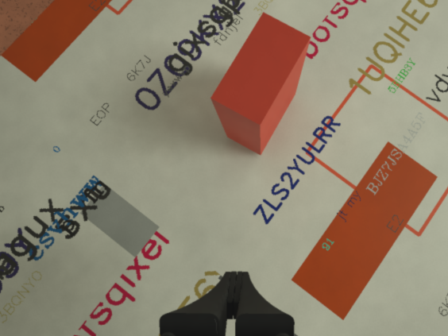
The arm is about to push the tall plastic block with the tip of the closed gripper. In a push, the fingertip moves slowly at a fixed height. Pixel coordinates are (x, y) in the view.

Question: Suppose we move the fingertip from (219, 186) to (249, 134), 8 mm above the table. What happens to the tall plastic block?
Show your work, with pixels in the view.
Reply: In the view, it goes mostly up.
The center of mass is at (261, 95). Projected to the push's height, it's at (261, 112).
The push's line passes through the center of mass.
Pushing up, through the center of mass, slides it with almost no turn.
Answer: It slides along with almost no turn.
